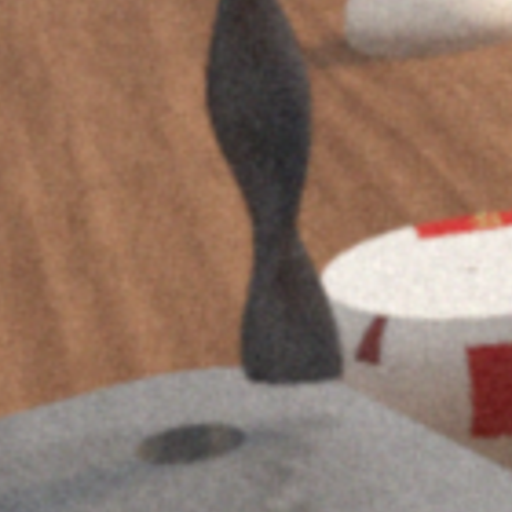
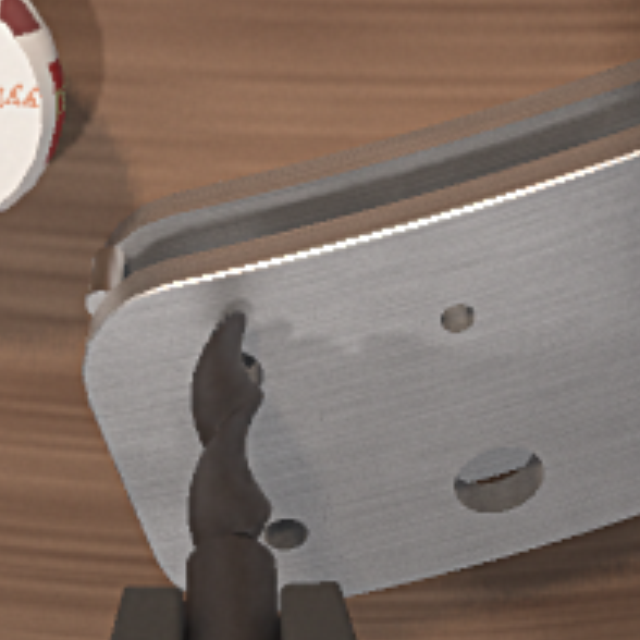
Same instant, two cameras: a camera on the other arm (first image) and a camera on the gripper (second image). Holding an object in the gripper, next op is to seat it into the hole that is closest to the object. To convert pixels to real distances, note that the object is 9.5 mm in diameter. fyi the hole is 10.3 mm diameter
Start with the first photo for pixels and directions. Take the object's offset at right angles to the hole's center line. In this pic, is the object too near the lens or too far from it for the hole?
Too far
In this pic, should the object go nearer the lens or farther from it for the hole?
Nearer
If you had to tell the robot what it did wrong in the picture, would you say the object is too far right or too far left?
I'd say it's too far right.
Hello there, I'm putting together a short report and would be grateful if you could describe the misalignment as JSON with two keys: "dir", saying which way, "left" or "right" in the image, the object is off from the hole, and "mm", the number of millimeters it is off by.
{"dir": "right", "mm": 10.3}
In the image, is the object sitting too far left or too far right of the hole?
Right
